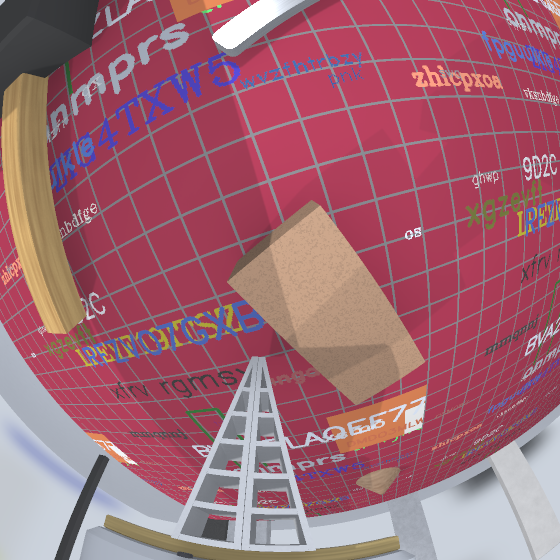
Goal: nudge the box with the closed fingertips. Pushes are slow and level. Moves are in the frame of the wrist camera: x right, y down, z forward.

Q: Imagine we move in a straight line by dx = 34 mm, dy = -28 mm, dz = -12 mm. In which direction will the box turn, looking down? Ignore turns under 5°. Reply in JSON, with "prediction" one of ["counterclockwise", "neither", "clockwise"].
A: {"prediction": "neither"}

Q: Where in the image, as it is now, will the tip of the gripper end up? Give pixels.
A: (330, 316)

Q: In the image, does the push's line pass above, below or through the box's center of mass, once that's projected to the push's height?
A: Through it
